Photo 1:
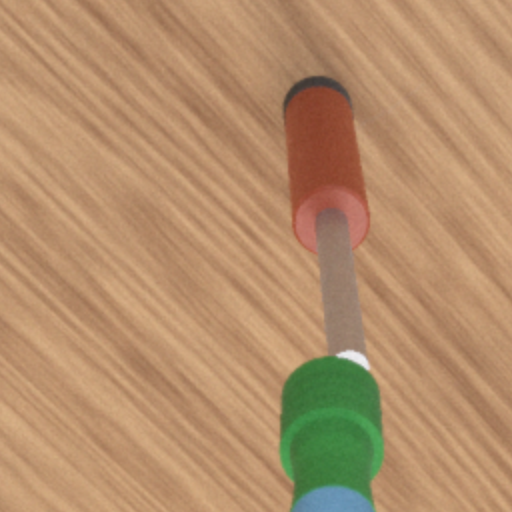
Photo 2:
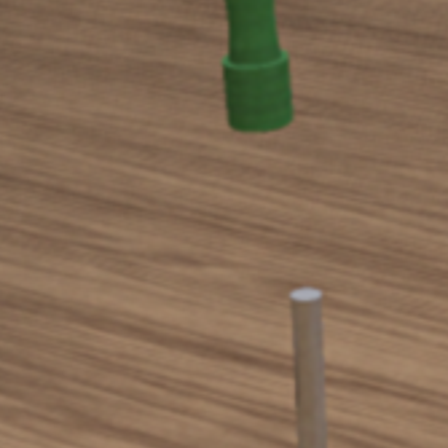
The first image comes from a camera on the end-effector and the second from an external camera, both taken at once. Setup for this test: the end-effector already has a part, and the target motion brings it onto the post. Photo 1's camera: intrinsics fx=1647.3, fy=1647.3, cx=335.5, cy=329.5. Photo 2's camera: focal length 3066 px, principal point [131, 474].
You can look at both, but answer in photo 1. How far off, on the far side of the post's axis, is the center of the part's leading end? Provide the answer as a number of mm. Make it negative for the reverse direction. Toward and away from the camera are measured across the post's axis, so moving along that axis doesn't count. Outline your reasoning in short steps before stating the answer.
Photo 1: leading end at [330, 398], post at [349, 368]
Photo 2: leading end at [261, 122], post at [306, 294]
Let g be the gap along the axis, d the offset away from photo 1's camera, and s the offset to the right in photo 1
s ≈ -2.8 mm
In photo 1 it looks 3.4 mm out along the axis: 0.5 g + 0.87 d + 0.01 s = 3.4
In photo 2 it looks 31.9 mm out along the axis: 0.93 g - 0.35 d + 0.12 s = 31.9
Solving: g = 29.7 mm, d = -13.1 mm
Answer: -13.1
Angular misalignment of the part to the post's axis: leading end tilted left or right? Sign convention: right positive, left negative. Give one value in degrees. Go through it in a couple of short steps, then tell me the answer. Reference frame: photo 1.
Leading end at [330, 398]
20 mm back along its center line: [332, 488]
If it were straight, that would be at [339, 488]
The difference has a component of 7.3 px left
At about 8.87 px/mm, that's 7.3 / 8.87 = 0.8 mm
Its tail end leans asin(0.8 / 20) = 2° that way, so its leading end points right
Answer: 2
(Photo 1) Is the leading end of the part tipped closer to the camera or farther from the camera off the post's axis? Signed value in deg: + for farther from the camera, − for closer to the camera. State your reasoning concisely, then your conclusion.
Leading end at [330, 398]
20 mm back along its center line: [332, 488]
If it were straight, that would be at [339, 488]
The difference has a component of 0.8 px closer to the camera
At about 7.4 px/mm, that's 0.8 / 7.4 = 0.1 mm
Its tail end leans asin(0.1 / 20) = 0° that way
Answer: 0
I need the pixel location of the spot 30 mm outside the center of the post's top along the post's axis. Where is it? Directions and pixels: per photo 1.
[363, 484]
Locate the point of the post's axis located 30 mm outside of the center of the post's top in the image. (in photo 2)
[299, 139]
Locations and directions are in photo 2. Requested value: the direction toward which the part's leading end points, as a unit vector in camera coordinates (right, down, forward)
[0.10, 0.90, 0.43]
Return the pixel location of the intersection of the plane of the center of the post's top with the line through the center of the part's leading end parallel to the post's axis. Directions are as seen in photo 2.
[268, 273]
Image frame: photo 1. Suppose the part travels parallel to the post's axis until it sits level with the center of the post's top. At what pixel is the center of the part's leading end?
[320, 289]
